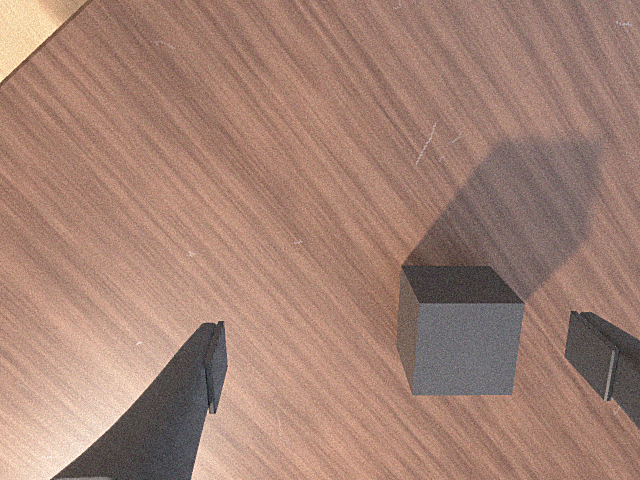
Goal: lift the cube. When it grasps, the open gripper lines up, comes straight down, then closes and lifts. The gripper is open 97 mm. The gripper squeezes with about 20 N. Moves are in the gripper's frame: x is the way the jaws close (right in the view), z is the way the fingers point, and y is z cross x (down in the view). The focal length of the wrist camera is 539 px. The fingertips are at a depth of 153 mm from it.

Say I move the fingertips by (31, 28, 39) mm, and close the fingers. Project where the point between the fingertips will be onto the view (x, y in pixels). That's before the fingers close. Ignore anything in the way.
(462, 352)

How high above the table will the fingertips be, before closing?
42 mm

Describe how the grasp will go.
The fingers miss it, and close on air.

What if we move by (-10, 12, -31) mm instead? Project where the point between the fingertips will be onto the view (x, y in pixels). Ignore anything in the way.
(376, 448)

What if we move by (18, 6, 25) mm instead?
(437, 318)
